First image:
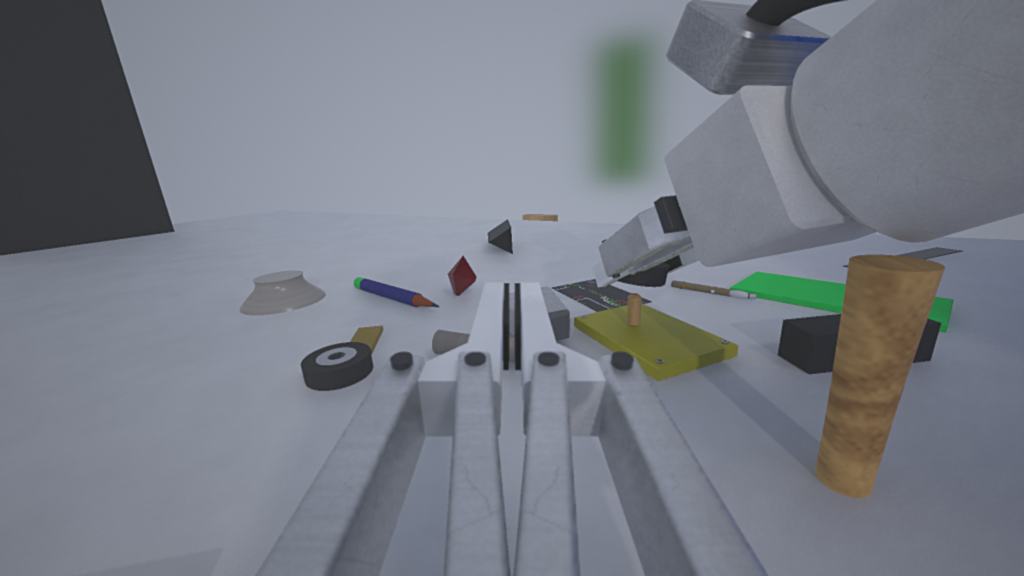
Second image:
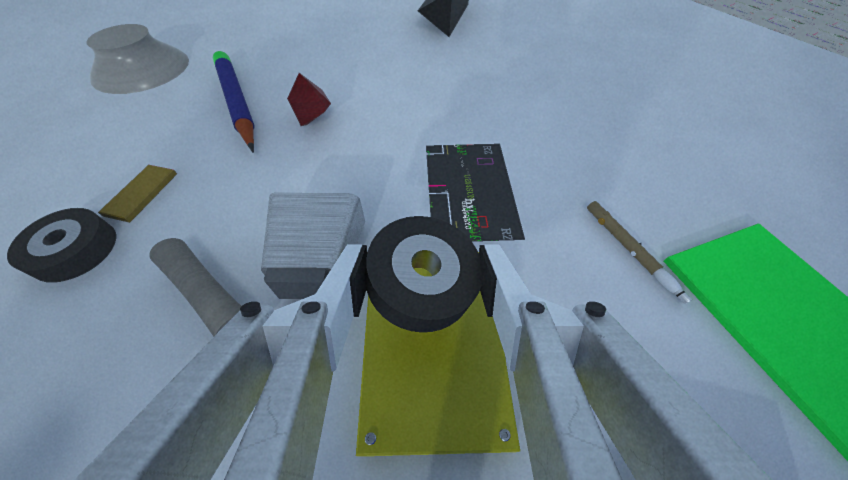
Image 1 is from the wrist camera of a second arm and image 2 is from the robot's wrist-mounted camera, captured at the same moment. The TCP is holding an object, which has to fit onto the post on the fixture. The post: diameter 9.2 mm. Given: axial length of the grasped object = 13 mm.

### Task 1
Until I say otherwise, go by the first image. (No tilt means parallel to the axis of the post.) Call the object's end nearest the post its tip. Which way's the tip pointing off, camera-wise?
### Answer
Toward the camera.
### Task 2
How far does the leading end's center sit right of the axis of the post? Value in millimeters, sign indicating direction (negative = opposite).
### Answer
-1
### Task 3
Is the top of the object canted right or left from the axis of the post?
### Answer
Right
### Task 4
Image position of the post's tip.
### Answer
(634,294)
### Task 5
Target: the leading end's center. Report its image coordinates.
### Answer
(633,279)
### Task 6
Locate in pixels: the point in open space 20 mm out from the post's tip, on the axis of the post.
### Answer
(635,266)
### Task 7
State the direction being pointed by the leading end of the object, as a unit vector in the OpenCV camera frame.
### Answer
[-0.12, 0.96, 0.25]
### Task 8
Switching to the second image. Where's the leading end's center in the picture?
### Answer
(419,280)
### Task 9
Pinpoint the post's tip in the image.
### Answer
(423,293)
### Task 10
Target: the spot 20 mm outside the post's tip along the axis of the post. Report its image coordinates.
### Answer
(423,268)
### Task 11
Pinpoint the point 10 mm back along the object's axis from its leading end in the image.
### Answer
(424,267)
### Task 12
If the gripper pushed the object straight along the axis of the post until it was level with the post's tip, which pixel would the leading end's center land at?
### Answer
(420,293)
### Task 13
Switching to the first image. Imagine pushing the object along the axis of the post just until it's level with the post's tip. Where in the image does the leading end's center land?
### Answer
(632,294)
